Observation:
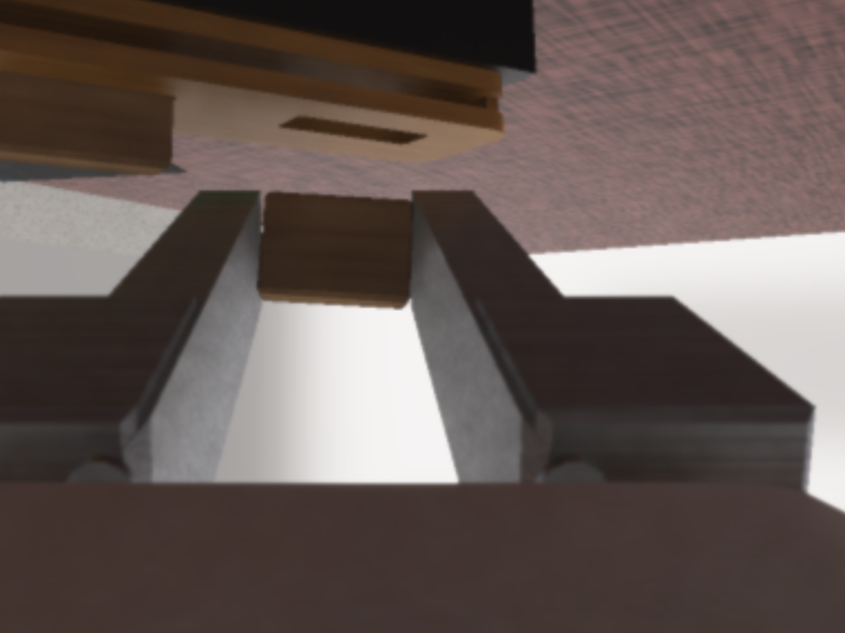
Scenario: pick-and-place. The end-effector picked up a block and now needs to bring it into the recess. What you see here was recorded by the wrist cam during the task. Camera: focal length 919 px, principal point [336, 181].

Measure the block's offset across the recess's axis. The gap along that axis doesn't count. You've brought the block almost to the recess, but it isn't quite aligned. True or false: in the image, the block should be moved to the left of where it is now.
False

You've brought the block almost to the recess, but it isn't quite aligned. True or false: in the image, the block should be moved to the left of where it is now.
False

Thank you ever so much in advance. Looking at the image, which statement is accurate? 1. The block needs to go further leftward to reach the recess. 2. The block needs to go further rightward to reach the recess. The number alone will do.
2

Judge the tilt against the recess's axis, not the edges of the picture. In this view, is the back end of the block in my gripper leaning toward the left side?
Yes

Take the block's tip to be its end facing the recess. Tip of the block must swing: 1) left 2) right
1

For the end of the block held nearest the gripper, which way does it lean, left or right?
left

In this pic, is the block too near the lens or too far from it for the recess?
Too far

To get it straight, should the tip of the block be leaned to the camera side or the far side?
Lean it 8° to the camera side.

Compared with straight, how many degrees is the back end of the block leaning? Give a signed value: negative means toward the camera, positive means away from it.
-8°

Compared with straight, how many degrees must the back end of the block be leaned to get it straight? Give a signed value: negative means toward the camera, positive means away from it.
+8°
